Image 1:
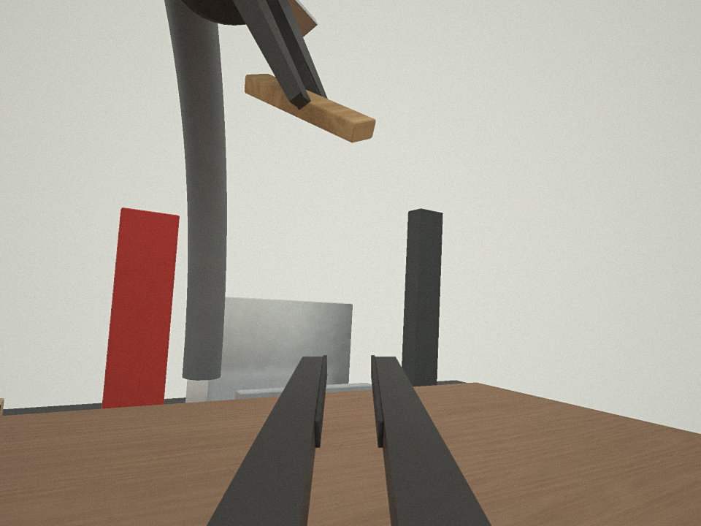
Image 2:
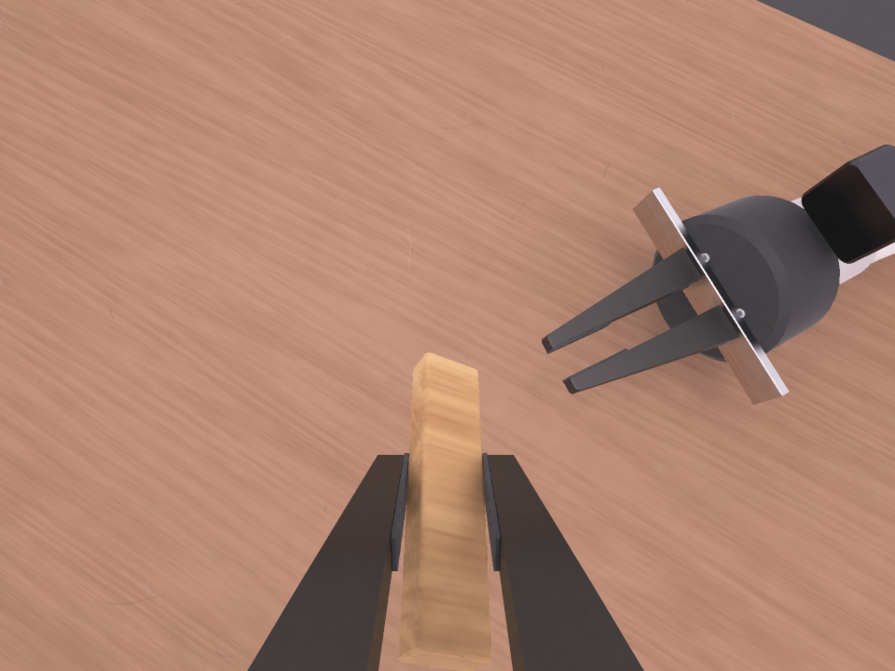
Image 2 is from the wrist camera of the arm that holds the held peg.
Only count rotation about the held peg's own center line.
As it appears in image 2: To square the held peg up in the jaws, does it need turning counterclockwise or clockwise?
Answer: counterclockwise

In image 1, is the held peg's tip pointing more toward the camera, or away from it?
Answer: toward

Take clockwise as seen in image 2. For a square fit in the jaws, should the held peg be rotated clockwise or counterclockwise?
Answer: counterclockwise

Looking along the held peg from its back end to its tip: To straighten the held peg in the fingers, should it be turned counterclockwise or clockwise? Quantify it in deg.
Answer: counterclockwise, 28.8°

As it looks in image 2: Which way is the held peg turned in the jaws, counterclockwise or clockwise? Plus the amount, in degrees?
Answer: clockwise, 28.8°
